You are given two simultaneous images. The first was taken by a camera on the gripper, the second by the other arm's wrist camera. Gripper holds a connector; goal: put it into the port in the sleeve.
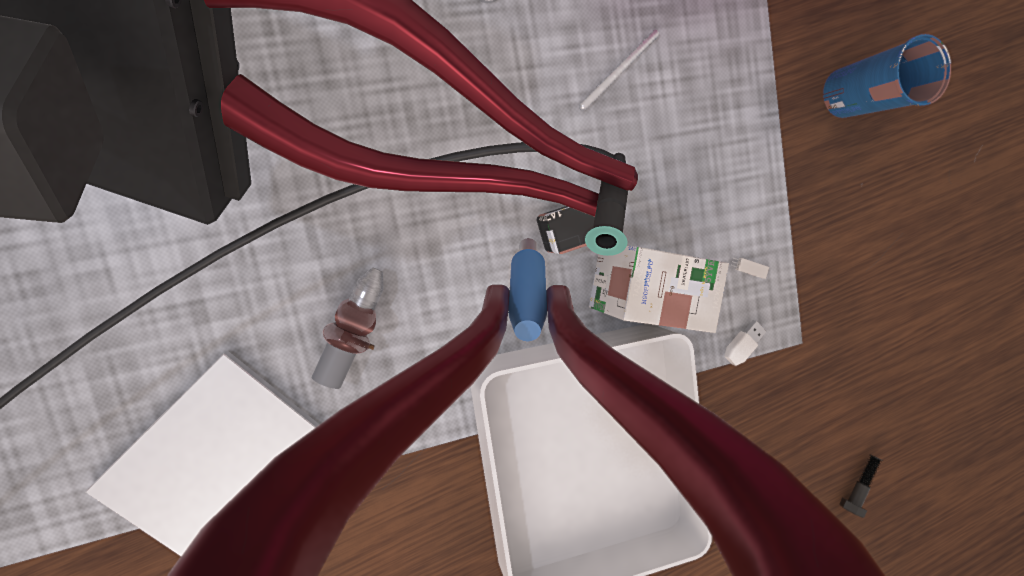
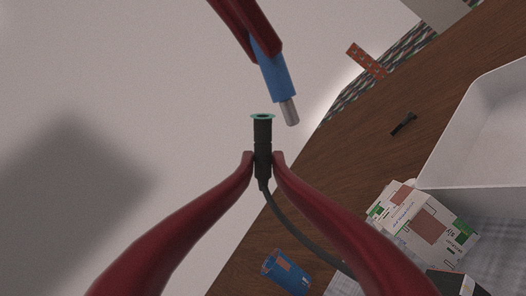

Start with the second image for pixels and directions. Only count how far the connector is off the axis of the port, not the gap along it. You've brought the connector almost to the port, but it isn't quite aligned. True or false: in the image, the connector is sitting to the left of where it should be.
False
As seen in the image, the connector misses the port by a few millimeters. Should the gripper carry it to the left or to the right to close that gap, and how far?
To the left, 13.4 mm
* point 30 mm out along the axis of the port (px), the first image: (592,326)
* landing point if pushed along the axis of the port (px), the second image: (294,126)
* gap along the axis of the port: 0.8 mm
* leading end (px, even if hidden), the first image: (528,244)
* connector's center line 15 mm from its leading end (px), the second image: (281,88)
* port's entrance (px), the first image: (606,241)
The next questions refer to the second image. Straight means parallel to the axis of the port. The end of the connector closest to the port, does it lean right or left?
It leans right.
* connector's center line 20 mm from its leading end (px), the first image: (528,281)
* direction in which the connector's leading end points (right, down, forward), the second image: [0.36, 0.90, 0.24]
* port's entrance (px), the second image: (262,116)
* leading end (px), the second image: (294,124)
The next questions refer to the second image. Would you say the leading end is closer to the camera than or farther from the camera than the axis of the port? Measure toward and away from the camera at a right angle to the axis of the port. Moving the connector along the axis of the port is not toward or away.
closer
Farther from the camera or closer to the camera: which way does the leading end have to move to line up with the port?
farther
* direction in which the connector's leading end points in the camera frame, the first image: [0.03, -0.55, 0.83]
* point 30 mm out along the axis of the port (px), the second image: (262,47)
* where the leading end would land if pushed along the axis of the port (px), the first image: (528,242)
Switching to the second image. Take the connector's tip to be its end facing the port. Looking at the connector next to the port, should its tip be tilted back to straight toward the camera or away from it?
Its tip should be tilted back away from the camera.
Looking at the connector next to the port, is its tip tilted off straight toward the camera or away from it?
Its tip is tilted off toward the camera.
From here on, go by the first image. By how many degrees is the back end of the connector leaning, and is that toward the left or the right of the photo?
9°, toward the right.
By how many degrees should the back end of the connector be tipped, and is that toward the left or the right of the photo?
9°, toward the left.
